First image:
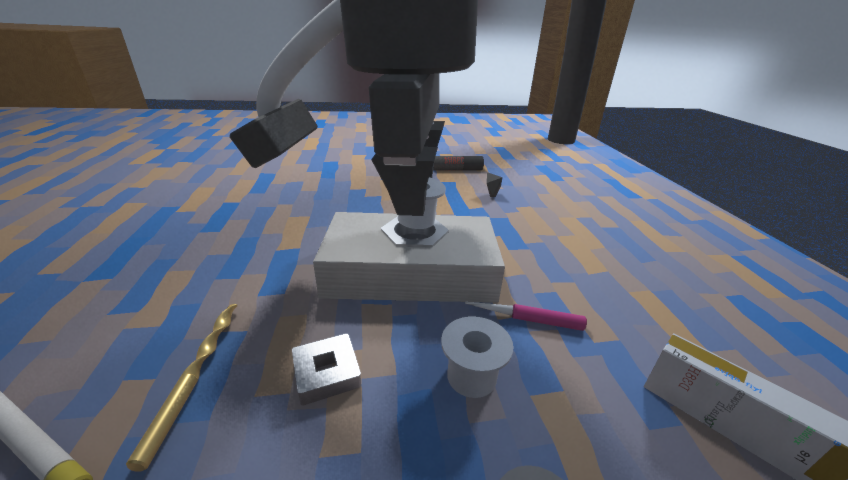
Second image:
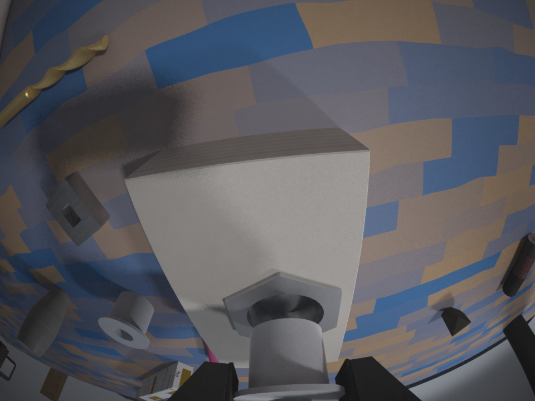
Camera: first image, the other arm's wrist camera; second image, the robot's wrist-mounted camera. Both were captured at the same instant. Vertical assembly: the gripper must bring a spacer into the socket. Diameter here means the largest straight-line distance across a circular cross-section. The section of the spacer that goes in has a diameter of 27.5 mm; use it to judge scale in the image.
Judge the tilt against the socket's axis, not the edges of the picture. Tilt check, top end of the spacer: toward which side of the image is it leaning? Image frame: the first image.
Right
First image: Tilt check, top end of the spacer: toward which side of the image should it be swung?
Left
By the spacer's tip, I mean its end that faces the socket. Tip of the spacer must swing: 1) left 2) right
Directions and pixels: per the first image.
2
